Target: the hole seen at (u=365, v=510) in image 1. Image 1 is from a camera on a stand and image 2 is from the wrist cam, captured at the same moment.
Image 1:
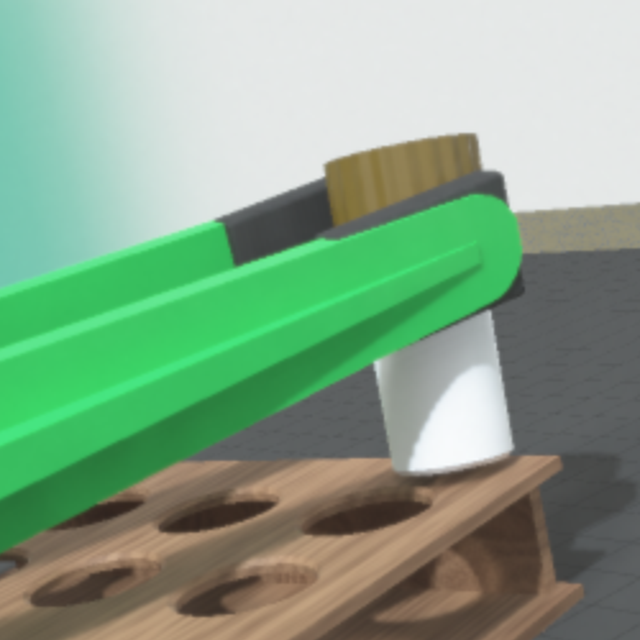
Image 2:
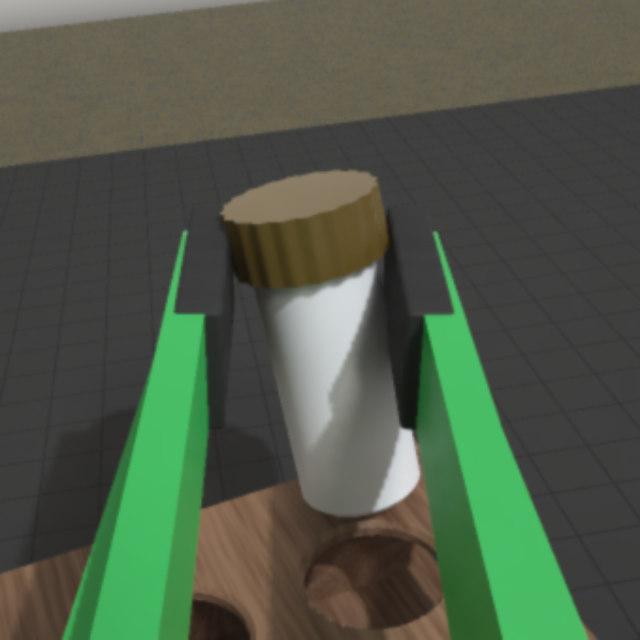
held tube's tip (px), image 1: (454, 464)
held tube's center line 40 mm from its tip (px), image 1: (409, 207)
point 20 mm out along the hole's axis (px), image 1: (338, 383)
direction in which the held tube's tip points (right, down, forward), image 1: [0.19, 0.97, 0.15]
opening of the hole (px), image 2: (373, 570)
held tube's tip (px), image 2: (361, 485)
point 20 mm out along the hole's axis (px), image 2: (365, 454)
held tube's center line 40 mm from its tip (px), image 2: (310, 251)
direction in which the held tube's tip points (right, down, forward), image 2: [0.21, 0.94, 0.25]
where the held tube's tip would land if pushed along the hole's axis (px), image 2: (362, 493)
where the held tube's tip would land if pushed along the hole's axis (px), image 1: (455, 473)

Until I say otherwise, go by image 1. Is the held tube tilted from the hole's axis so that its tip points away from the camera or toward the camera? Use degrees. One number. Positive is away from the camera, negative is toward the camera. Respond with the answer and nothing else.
-9

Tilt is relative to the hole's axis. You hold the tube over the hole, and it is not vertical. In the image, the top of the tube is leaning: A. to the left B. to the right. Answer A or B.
B

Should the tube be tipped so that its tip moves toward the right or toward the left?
Its tip should move toward the right.

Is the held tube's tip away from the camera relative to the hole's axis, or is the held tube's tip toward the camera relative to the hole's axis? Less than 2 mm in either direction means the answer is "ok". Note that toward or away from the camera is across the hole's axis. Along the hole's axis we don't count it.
away

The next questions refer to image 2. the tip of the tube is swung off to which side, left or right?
right

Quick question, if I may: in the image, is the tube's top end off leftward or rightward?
It is off 7° leftward.
